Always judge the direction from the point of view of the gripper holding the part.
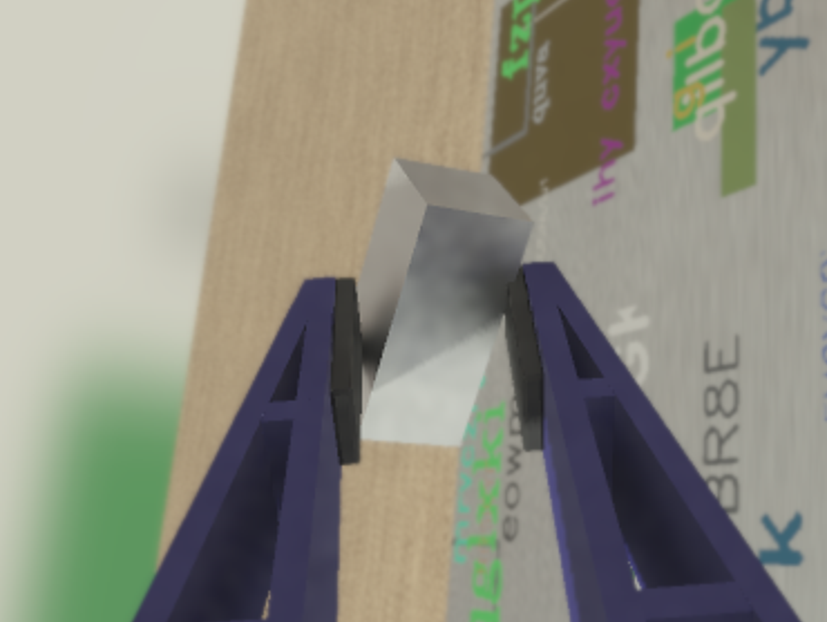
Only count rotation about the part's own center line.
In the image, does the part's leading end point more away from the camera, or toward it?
away
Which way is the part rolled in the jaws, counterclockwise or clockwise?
clockwise
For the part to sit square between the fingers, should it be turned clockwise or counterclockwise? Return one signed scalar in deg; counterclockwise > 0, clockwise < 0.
20
